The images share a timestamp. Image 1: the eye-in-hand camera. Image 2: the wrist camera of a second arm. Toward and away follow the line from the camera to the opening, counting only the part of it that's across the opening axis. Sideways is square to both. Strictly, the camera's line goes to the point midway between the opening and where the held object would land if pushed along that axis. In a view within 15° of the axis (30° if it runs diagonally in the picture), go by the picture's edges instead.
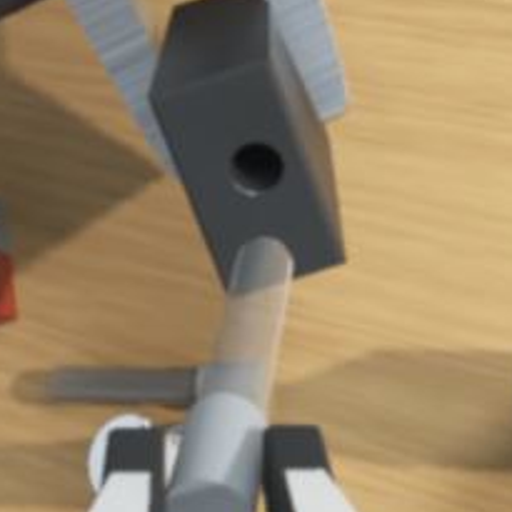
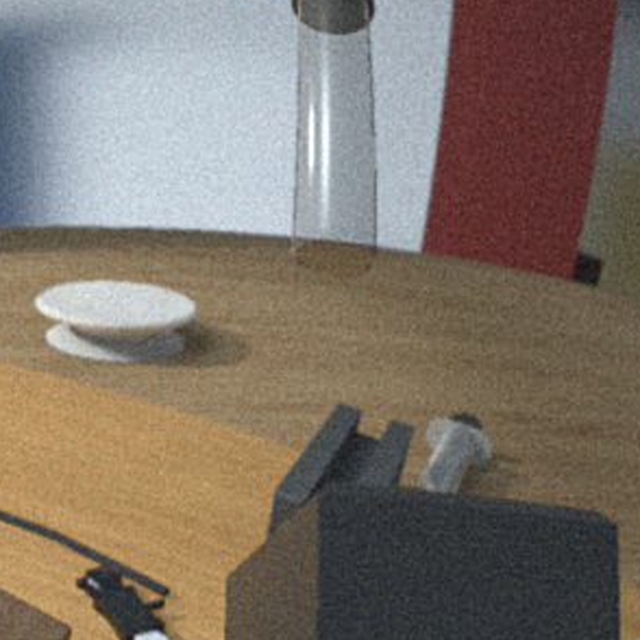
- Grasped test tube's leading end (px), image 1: (265, 260)
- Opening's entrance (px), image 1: (256, 168)
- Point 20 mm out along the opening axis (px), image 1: (255, 219)
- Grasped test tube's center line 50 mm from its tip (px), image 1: (214, 486)
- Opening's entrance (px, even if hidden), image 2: (365, 536)
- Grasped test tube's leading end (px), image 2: (333, 259)
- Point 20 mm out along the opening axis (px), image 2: (355, 333)
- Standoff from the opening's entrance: 0.0296 m
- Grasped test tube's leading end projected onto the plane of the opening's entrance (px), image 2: (348, 541)
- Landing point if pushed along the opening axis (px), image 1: (265, 179)

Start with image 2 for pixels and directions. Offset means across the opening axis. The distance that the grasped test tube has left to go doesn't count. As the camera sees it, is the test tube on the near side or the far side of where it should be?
the far side

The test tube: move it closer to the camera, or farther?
Closer

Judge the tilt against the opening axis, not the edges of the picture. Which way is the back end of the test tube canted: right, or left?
It's canted right.

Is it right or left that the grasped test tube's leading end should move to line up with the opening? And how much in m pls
Right, 0.0015 m

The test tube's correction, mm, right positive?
1.5 mm

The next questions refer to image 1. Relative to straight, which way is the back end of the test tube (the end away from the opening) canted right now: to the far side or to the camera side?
Far side

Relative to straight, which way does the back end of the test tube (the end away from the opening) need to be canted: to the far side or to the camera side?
Camera side
